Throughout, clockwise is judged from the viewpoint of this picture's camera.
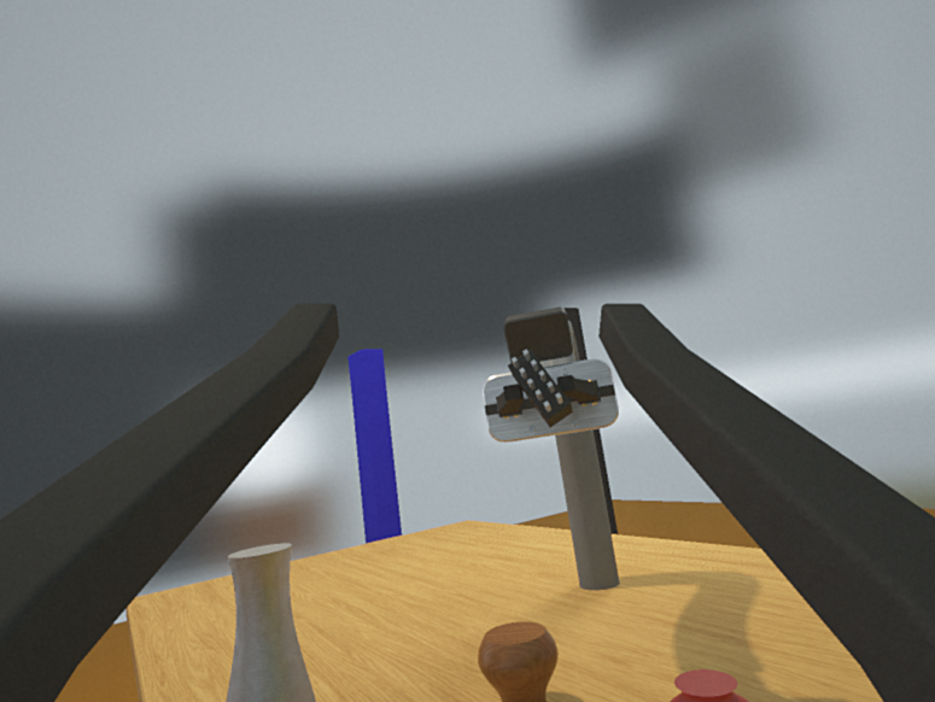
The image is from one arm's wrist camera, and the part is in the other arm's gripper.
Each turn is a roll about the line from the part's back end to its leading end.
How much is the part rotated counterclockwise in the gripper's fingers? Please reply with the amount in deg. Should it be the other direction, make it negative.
26
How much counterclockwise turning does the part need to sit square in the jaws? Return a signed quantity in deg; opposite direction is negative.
-26
